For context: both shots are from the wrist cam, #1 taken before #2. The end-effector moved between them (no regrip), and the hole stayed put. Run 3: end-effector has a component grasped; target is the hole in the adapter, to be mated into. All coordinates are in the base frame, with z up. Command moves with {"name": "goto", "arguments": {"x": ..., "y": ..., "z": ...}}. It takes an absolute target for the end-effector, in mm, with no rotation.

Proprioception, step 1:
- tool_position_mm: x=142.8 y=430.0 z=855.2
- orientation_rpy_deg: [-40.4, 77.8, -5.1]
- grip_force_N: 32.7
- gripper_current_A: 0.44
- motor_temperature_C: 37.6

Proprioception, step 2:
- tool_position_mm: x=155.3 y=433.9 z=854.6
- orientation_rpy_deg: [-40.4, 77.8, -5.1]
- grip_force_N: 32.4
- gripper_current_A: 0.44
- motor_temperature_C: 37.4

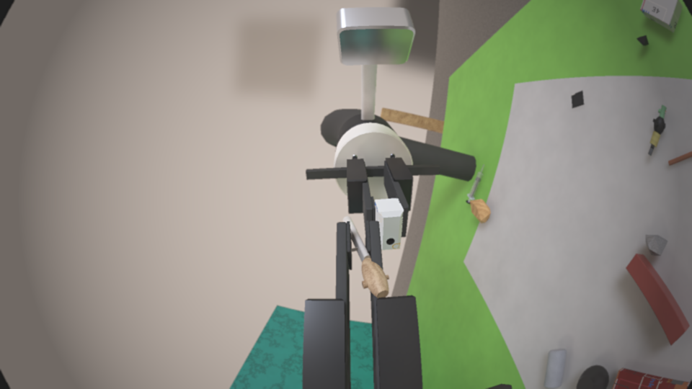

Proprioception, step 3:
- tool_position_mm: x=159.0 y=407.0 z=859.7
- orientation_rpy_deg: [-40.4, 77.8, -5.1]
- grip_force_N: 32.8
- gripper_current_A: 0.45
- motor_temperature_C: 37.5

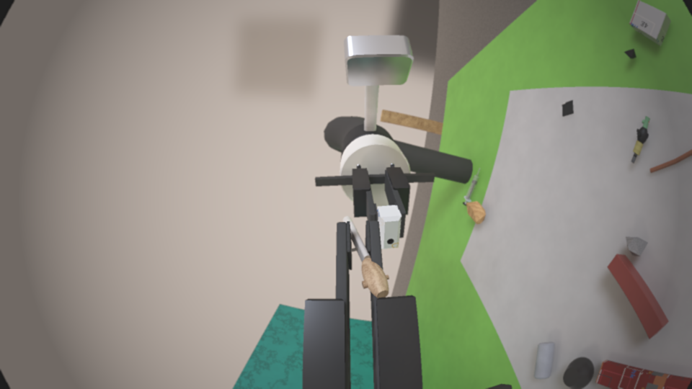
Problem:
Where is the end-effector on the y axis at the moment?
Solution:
407.0
